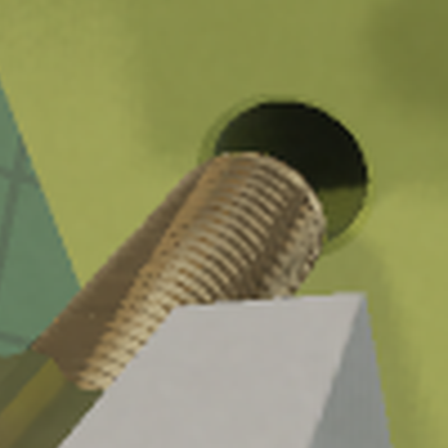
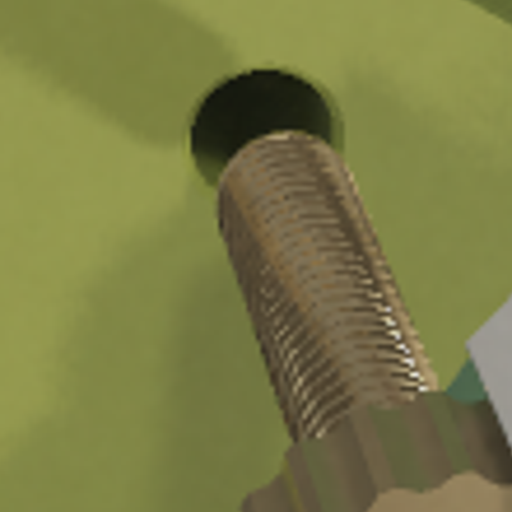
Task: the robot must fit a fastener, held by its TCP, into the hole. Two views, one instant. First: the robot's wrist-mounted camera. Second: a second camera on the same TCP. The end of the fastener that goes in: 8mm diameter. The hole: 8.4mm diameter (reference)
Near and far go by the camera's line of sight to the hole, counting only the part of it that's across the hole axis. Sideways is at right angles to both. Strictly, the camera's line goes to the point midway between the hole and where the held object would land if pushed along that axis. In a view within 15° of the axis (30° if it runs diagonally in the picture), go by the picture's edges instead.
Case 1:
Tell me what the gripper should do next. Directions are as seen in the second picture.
It's lined up and straight, so slide it straight in.
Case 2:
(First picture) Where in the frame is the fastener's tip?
[250, 221]
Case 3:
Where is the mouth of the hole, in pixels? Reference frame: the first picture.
[287, 177]
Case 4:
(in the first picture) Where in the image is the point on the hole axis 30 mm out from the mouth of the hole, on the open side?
[124, 373]
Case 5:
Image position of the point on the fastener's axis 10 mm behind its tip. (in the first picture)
[198, 284]
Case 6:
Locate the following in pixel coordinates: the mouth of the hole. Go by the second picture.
[263, 141]
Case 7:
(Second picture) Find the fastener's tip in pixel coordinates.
[283, 194]
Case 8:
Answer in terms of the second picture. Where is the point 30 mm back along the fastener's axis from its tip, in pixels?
[374, 441]
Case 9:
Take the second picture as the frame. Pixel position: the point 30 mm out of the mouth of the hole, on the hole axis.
[349, 371]
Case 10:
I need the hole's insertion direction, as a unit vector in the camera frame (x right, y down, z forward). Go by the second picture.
[-0.07, -0.51, 0.86]
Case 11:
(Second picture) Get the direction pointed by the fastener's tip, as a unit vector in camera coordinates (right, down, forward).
[-0.07, -0.51, 0.86]
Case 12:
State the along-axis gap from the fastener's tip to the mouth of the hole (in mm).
7.6 mm
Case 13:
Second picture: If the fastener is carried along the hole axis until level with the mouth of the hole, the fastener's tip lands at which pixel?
[263, 141]
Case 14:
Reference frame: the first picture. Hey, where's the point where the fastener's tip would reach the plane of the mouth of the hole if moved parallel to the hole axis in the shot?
[287, 177]
